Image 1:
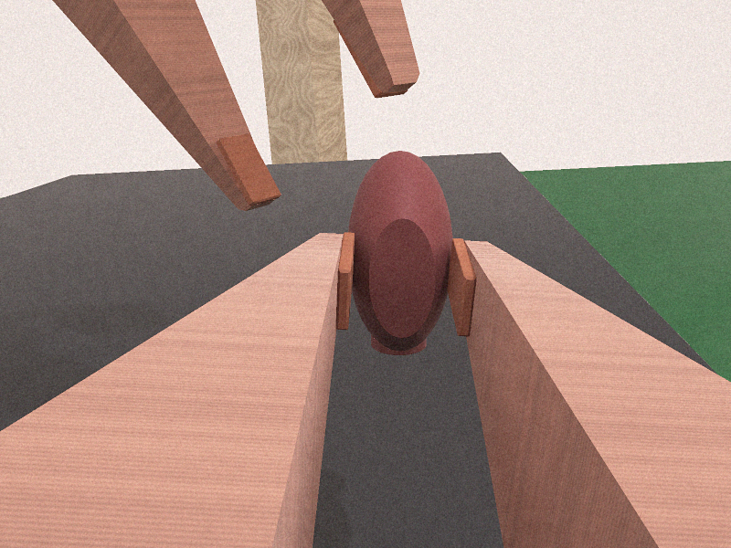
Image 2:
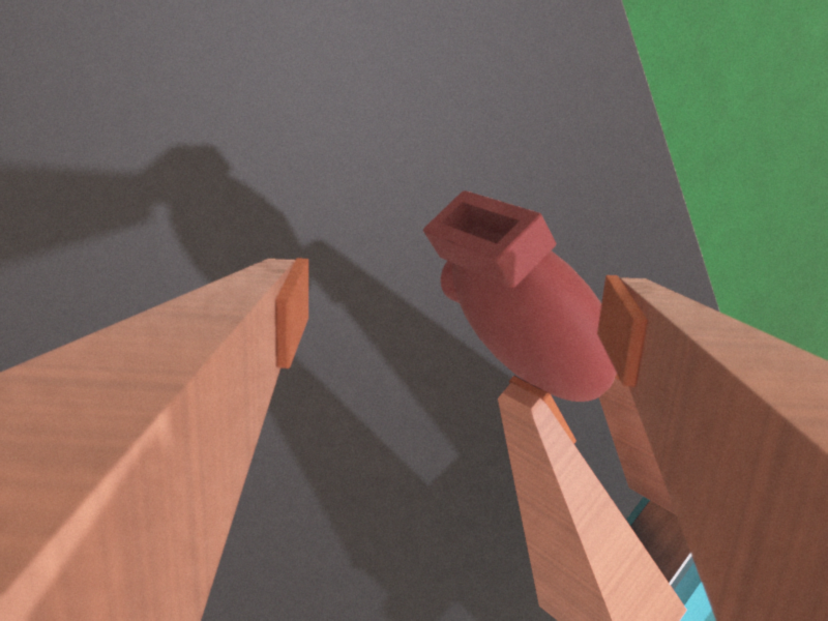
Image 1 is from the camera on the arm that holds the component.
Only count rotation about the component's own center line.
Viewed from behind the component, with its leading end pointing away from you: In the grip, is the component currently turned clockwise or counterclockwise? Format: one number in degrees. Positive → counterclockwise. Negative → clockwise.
3

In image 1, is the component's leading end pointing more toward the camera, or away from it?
Away

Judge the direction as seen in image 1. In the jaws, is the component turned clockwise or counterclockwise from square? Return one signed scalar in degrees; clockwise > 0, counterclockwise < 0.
-3

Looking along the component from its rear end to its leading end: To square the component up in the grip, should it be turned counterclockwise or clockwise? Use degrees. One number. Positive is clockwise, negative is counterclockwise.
3

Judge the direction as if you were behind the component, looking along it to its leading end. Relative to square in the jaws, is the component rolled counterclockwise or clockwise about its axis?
Counterclockwise
